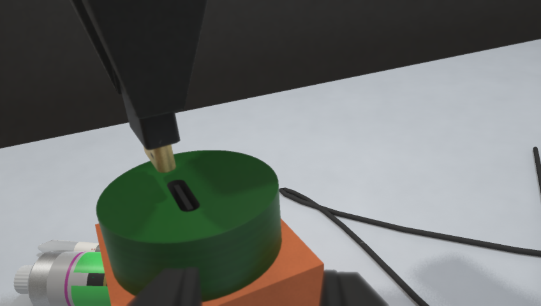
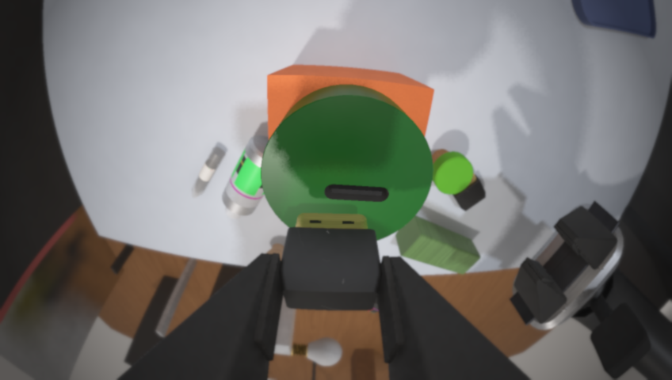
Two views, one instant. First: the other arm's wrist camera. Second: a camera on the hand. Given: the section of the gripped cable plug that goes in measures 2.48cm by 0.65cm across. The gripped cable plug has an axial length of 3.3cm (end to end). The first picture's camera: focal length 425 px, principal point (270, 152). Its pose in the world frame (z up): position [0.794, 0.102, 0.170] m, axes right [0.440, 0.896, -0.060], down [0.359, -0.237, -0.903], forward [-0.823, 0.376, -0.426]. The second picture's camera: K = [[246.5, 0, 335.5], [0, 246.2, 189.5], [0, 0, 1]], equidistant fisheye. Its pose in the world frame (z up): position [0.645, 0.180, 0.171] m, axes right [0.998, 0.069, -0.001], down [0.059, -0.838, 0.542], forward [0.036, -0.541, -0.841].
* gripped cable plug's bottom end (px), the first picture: (159, 159)
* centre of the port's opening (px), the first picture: (182, 194)
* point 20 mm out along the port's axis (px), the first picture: (174, 144)
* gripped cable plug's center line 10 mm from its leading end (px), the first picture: (154, 134)
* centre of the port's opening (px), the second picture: (357, 193)
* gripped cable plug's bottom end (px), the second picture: (331, 220)
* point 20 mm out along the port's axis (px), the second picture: (361, 227)
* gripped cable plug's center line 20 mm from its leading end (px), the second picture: (330, 264)
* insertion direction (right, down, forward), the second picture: [0.00, -0.54, 0.84]
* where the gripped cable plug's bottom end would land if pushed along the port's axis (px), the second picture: (332, 201)
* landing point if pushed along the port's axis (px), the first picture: (164, 186)

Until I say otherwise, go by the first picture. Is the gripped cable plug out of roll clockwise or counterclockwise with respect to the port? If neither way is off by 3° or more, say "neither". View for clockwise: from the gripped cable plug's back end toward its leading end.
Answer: neither

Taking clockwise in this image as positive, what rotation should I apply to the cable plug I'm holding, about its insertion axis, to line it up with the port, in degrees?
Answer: +2.3°

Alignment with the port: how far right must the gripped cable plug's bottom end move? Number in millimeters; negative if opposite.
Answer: 5.8

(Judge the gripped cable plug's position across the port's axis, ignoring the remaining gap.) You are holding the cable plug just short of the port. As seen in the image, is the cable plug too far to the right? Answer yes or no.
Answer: No

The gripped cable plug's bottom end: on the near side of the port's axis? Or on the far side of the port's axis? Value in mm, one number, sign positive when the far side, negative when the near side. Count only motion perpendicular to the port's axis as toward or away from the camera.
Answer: 8.5

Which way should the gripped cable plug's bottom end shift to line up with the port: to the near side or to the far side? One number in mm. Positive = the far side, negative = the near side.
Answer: -8.5

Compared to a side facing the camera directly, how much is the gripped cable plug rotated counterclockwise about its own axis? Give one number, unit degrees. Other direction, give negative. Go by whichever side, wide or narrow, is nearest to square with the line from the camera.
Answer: 10.1

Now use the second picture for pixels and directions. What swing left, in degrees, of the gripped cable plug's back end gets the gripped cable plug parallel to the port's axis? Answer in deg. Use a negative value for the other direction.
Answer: -0.3
